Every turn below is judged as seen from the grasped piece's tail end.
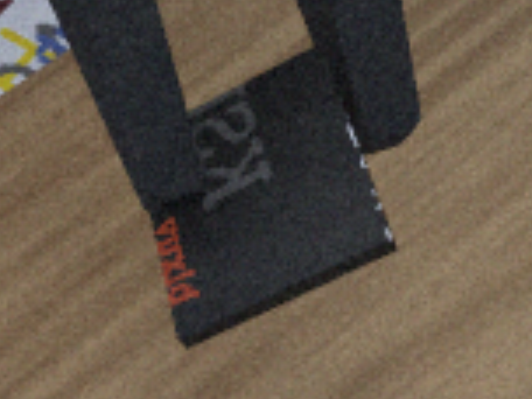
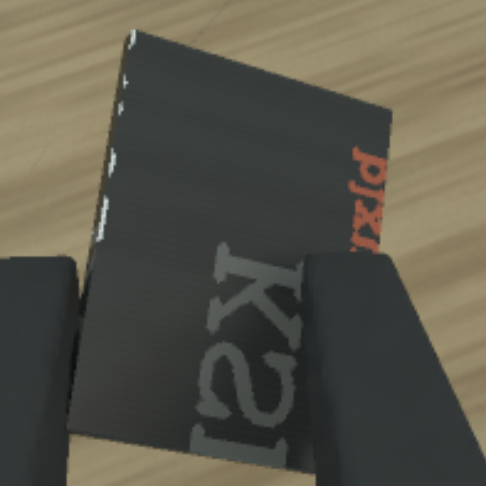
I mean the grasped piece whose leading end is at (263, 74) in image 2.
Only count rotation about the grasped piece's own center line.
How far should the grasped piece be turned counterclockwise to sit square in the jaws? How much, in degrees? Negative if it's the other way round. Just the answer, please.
23
